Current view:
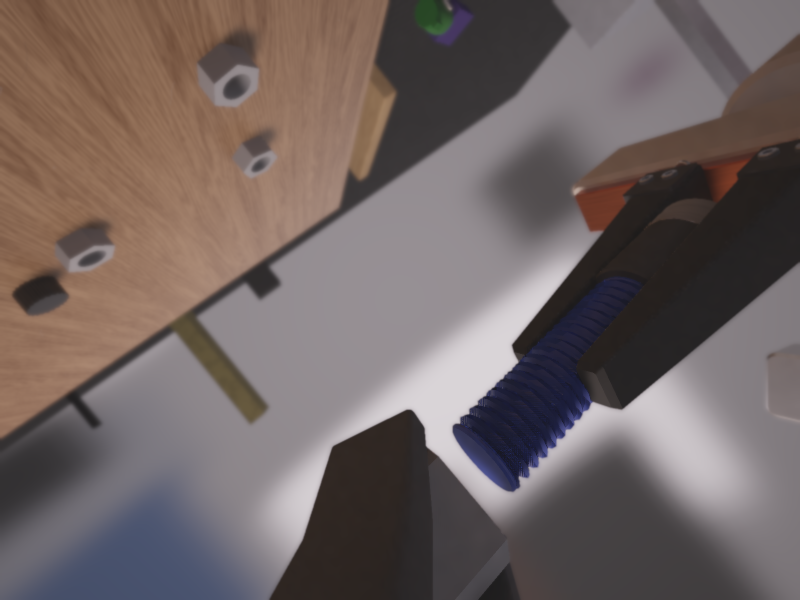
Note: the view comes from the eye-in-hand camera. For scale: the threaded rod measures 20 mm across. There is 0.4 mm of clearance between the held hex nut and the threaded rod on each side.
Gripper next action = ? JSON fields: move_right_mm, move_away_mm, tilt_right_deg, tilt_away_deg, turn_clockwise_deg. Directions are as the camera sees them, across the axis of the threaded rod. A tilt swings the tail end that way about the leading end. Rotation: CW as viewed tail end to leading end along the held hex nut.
{"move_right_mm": -0.1, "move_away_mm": -0.1, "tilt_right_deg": 0, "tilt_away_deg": 0, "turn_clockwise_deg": 0}
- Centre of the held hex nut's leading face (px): [452, 488]
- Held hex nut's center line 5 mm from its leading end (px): [436, 505]
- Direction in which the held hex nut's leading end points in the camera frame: [0.75, -0.59, 0.32]
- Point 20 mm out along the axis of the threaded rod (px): [415, 525]
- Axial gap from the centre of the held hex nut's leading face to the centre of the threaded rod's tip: 9.1 mm
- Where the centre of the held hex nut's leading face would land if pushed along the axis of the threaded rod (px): [480, 459]
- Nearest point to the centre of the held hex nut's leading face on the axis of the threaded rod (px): [452, 488]
